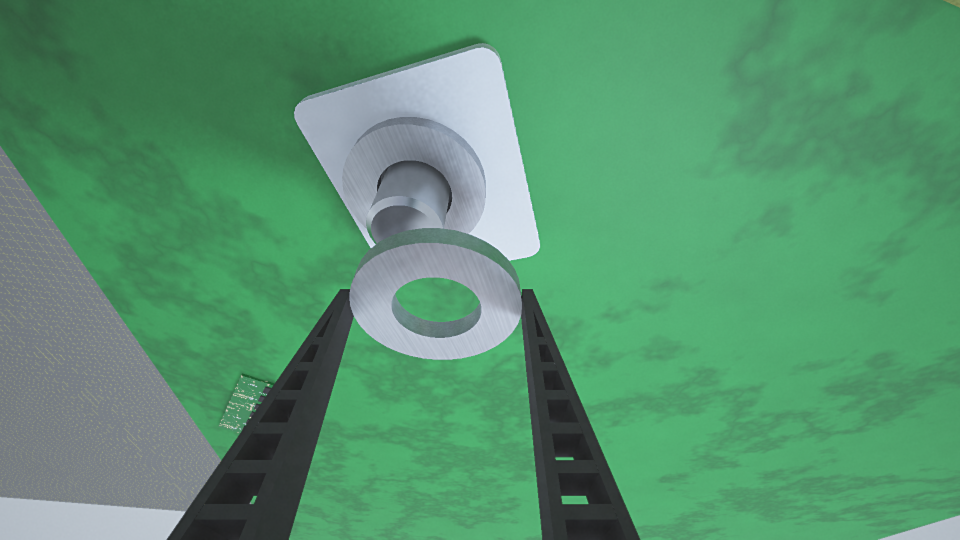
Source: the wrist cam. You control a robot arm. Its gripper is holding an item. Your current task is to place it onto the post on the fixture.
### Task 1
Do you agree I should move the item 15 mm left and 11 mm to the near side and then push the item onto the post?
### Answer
Yes. It's already straight, so go ahead.
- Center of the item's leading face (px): [438, 293]
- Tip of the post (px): [403, 233]
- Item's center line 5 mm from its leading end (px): [437, 305]
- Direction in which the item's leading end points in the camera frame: [0.00, -0.67, 0.74]
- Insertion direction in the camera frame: [0.02, -0.67, 0.74]
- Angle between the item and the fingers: 0°
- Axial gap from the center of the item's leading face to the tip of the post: 14 mm
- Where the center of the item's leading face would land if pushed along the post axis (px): [442, 265]
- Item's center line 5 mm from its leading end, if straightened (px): [436, 305]
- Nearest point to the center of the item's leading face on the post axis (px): [396, 260]
